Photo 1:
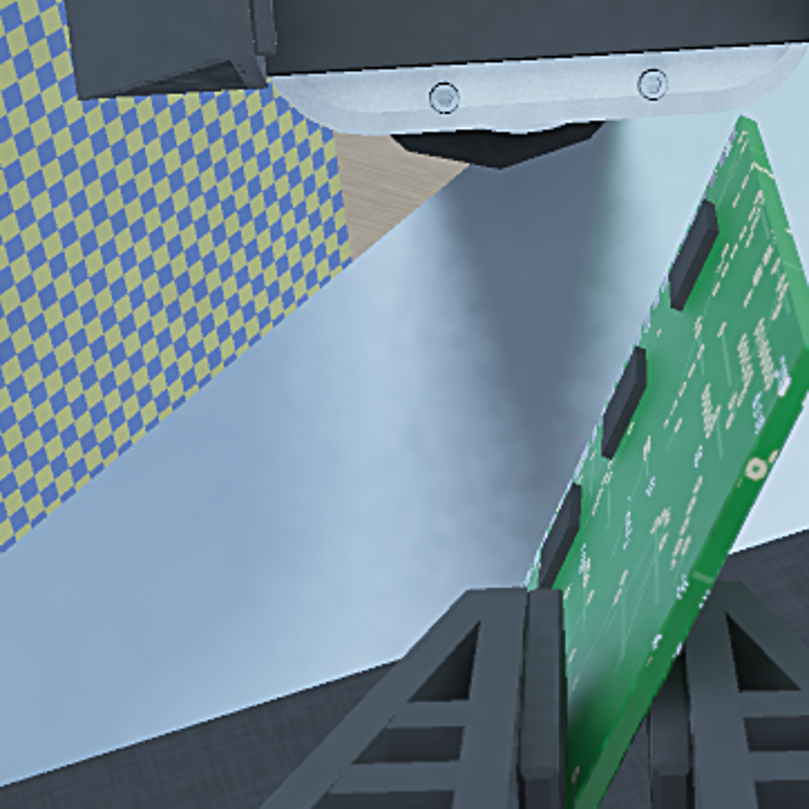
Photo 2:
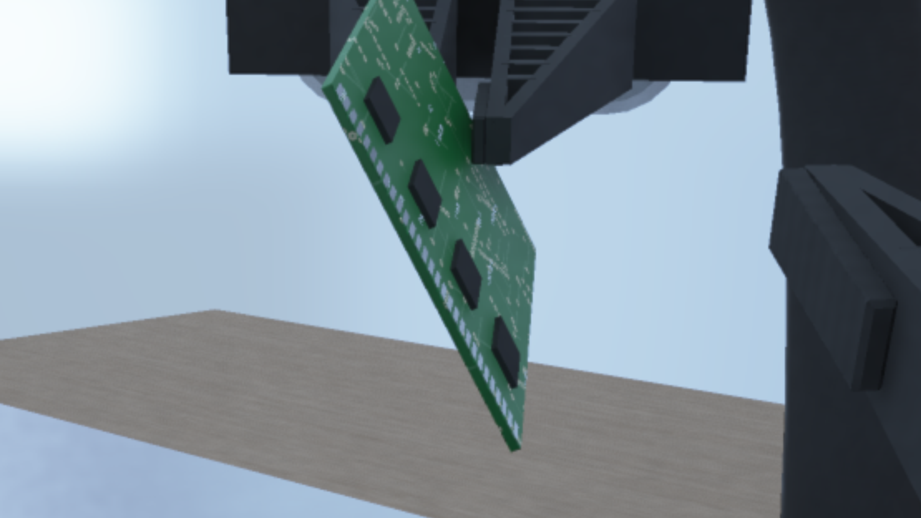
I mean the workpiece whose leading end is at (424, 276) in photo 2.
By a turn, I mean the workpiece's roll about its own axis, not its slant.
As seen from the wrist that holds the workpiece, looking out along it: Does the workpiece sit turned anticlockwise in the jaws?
No

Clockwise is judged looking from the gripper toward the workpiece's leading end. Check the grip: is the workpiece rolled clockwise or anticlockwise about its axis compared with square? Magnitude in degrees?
Clockwise, 25.7°

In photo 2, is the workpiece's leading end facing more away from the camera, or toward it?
Toward
